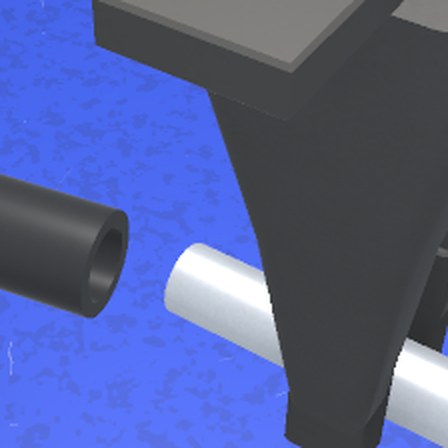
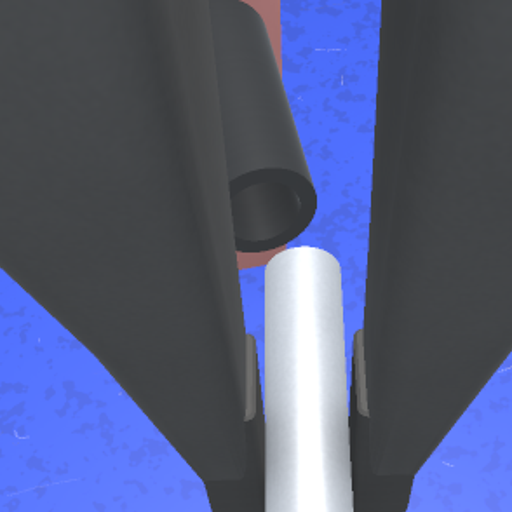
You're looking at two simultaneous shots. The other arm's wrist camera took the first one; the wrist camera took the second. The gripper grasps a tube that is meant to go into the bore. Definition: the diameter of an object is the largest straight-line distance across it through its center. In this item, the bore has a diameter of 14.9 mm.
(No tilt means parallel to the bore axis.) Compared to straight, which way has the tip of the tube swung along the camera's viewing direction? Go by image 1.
Away from the camera
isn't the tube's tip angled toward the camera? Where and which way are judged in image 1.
no
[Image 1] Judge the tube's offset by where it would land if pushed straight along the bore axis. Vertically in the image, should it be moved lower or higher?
Lower
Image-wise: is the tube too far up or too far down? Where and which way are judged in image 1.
Too far up
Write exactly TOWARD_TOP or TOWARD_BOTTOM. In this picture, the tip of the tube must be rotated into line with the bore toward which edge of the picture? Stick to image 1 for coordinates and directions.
TOWARD_BOTTOM
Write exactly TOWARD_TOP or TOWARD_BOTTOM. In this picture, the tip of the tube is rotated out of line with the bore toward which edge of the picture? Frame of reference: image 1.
TOWARD_TOP
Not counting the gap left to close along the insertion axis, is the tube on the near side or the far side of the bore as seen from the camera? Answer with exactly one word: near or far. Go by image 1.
far
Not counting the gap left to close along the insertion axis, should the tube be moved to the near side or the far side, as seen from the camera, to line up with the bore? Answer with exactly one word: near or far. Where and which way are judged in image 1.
near
